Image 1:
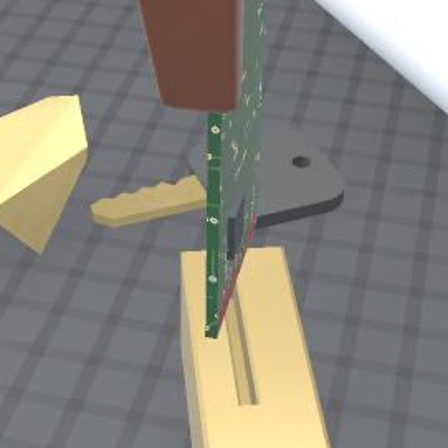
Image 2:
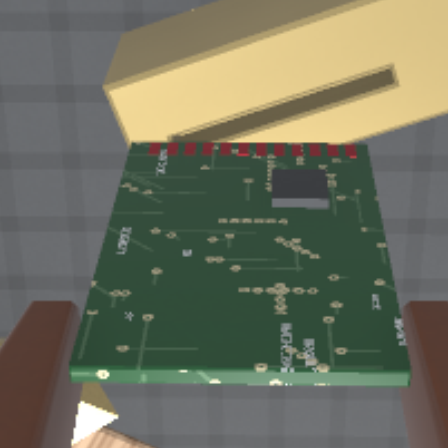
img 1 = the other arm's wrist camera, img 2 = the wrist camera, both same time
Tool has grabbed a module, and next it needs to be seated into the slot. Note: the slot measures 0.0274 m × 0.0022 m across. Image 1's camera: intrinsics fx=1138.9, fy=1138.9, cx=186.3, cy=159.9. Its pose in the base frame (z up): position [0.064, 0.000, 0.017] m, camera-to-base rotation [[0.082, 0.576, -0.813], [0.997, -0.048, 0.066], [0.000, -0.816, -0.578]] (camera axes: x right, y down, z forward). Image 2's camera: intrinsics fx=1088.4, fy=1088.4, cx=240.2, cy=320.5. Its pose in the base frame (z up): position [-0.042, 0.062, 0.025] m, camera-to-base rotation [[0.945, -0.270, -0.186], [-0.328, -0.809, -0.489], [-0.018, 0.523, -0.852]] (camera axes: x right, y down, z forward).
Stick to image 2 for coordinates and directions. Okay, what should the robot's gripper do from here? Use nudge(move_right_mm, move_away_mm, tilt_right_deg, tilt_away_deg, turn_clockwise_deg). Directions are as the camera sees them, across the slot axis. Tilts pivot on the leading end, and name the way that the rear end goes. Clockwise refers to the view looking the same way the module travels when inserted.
nudge(3.8, -1.7, 0, 0, -19)

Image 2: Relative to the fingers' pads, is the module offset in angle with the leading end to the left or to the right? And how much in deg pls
Right, 1°
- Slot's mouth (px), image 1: [237, 331]
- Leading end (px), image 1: [232, 275]
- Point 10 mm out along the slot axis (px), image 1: [239, 279]
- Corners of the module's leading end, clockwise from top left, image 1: [246, 219], [256, 220], [216, 340], [205, 338]
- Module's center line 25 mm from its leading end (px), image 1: [237, 131]
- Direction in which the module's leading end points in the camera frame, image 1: [0.00, 0.82, 0.57]
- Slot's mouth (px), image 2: [281, 111]
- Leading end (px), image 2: [249, 148]
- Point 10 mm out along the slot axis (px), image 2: [282, 144]
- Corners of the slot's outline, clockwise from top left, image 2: [170, 138], [390, 67], [395, 84], [177, 154]
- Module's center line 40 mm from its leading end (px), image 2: [241, 335]
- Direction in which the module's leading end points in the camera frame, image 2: [0.02, -0.52, 0.85]
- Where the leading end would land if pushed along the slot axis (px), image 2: [249, 125]
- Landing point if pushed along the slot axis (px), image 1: [231, 312]

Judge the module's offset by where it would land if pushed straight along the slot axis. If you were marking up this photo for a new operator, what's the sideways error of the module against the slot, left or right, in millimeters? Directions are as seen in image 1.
Left, 1 mm
